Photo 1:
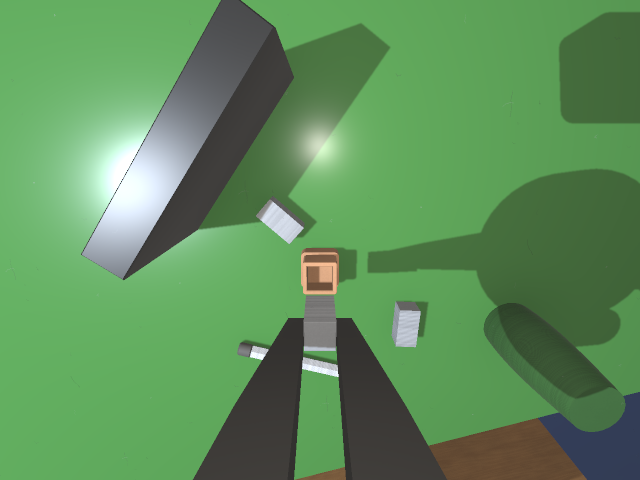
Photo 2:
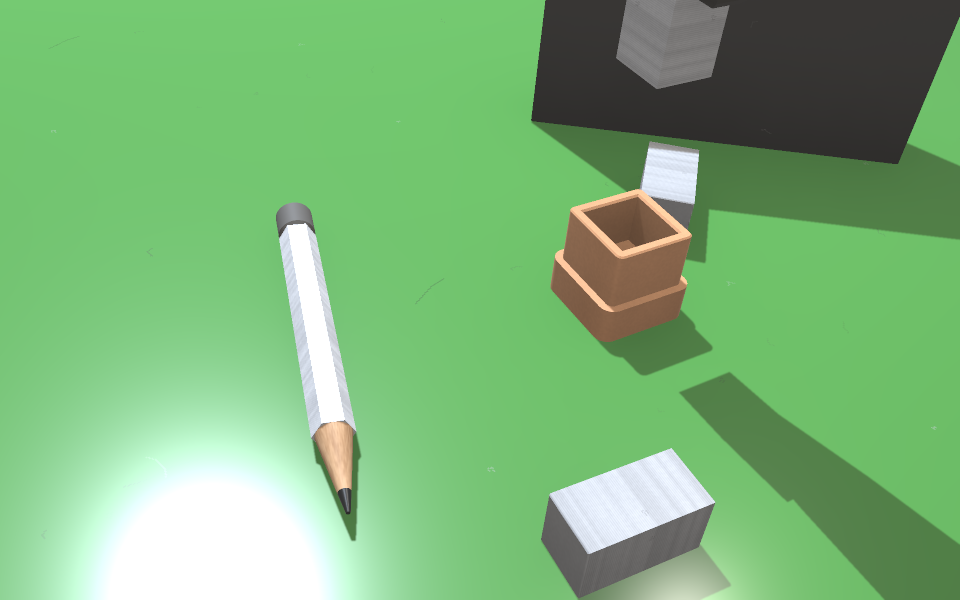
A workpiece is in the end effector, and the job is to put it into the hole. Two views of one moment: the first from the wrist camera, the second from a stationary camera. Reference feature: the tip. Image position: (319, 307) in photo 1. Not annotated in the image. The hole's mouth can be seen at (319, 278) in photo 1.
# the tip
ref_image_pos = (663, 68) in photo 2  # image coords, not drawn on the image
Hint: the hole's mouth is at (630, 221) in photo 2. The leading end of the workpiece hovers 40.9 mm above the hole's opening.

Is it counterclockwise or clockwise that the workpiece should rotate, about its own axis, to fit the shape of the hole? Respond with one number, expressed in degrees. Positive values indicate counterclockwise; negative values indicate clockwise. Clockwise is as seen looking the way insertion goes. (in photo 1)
0
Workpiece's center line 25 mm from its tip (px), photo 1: (320, 332)
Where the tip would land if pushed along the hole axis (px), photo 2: (630, 221)
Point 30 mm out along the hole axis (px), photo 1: (319, 298)
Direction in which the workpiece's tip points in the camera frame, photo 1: [0.00, -0.26, 0.97]
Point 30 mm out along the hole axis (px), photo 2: (653, 112)
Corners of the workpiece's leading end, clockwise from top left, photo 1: (306, 295), (333, 295), (333, 320), (306, 320)
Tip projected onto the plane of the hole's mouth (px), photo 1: (319, 278)

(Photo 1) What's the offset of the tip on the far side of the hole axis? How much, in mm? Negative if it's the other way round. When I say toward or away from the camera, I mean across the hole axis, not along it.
0.1
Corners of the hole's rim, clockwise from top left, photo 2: (583, 210), (638, 195), (679, 231), (622, 249)
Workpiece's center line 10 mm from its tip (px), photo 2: (672, 24)

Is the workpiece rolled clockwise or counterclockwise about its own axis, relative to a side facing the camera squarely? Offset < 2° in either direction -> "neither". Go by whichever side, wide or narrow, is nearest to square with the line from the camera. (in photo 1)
neither
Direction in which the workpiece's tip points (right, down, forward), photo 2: [-0.07, 0.75, 0.65]
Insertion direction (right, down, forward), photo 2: [-0.07, 0.75, 0.65]

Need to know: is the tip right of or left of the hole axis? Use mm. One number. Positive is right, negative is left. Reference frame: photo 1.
0.0
